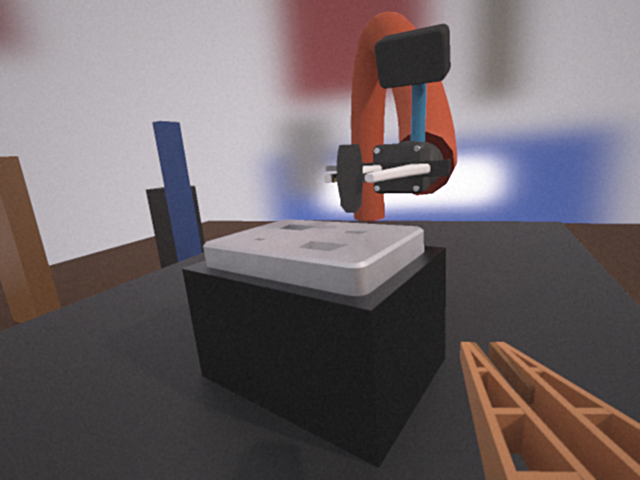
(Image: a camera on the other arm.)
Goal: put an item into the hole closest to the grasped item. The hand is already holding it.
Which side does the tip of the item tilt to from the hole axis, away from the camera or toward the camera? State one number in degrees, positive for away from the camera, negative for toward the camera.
0
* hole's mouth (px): (354, 231)
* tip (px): (351, 212)
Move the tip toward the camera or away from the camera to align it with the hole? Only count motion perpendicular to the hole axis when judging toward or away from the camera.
toward
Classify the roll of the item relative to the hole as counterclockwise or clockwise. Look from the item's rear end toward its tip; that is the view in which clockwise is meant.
counterclockwise
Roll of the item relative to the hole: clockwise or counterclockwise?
counterclockwise
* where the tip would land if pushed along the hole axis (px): (351, 228)
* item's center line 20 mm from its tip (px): (350, 179)
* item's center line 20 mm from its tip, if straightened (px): (349, 180)
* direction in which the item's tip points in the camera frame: [0.05, 0.97, 0.23]
